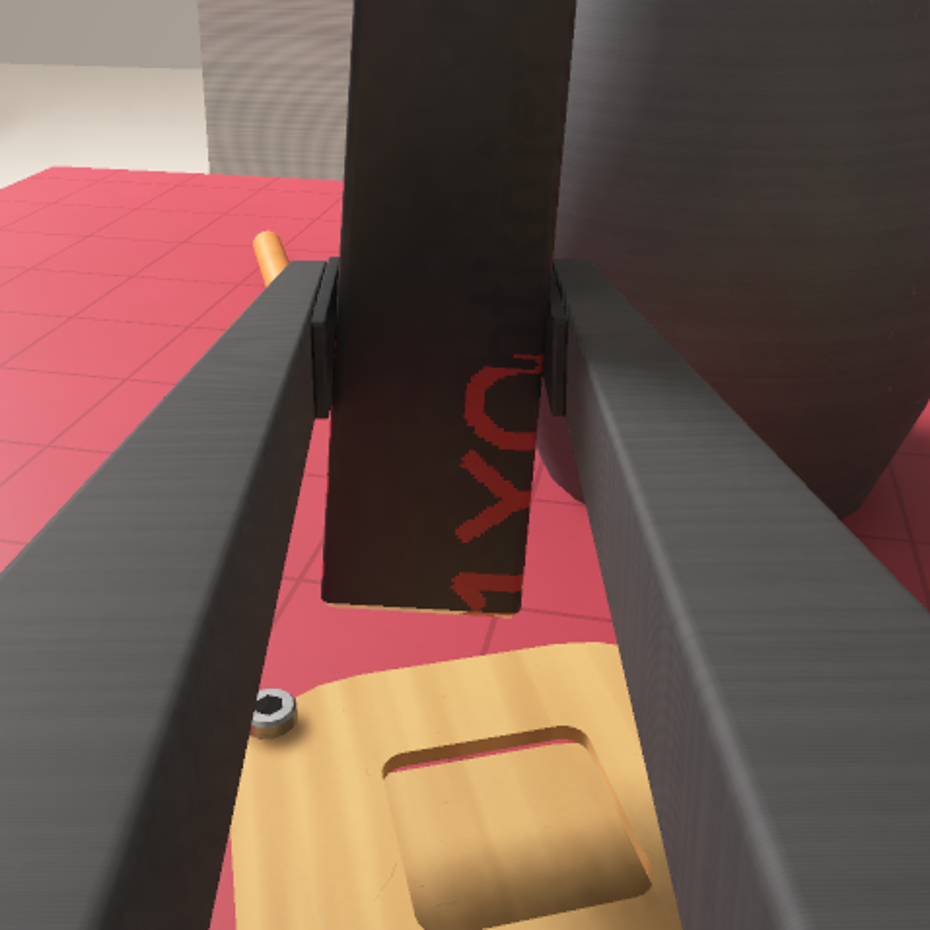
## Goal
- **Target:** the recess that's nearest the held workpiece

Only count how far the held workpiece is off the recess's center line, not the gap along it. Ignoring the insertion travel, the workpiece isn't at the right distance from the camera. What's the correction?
Bring it closer to the camera.
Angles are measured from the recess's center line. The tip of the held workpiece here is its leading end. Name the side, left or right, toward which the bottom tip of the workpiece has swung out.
left
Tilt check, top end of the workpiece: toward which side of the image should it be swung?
Left
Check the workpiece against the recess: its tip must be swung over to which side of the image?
Right
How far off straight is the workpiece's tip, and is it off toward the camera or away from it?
6°, toward the camera
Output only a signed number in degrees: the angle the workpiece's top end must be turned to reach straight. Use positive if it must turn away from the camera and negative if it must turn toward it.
-6
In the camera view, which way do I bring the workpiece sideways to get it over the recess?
To the right
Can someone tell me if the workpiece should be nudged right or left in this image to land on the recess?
It should be nudged right.
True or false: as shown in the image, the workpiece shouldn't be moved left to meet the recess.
True
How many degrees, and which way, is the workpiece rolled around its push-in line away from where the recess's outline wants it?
12° clockwise.
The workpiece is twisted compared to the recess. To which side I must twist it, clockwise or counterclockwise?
Counterclockwise
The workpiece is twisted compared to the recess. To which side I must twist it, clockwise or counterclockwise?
Counterclockwise
